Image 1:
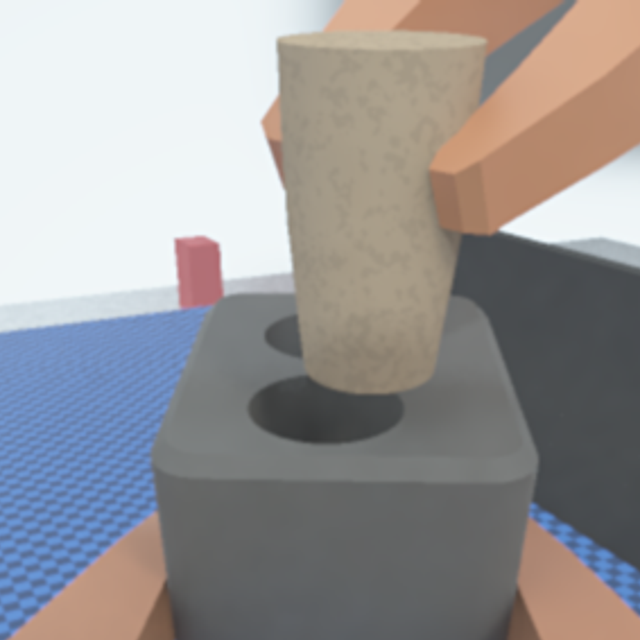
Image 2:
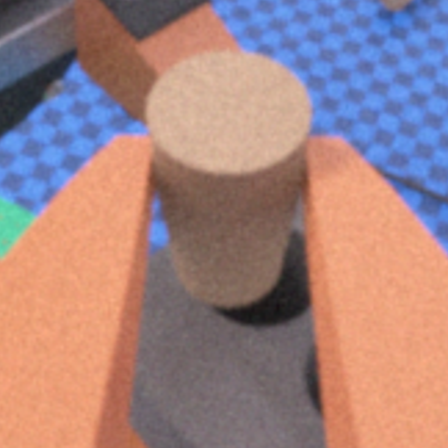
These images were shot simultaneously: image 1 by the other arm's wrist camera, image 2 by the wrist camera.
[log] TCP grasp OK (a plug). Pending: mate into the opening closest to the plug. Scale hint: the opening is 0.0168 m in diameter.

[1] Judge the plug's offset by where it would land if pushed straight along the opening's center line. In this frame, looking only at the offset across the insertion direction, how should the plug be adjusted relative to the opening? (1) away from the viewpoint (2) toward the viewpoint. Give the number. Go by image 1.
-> 1
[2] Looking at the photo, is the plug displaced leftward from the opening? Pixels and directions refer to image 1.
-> No
